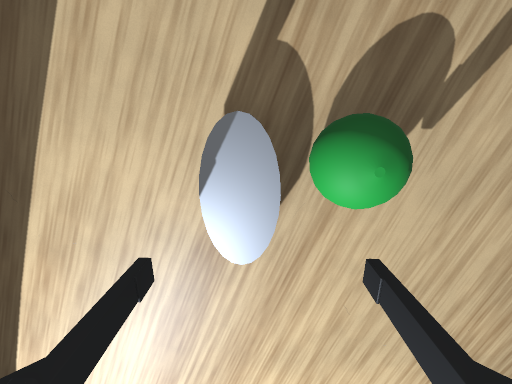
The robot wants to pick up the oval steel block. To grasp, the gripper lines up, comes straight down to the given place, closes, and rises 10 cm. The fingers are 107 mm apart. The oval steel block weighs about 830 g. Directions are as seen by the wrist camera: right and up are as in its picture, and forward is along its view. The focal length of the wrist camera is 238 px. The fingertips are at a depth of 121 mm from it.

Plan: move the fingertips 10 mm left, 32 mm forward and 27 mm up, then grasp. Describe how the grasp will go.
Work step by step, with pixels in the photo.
Open fingertips: (159, 211) and (325, 212)
Their height above the table: 20 mm
Way in: clear.
The fingers overlap it by 10 mm from their tips.
Width at the pads: 46 mm
Once gripped, the pads press on it head-on.
Weight: about 830 g
Center of mass: (241, 188), 14 mm horizontally from the middle of where it's gripped
The pads can hold that.
Answer: It's held firmly, and lifts cleanly.
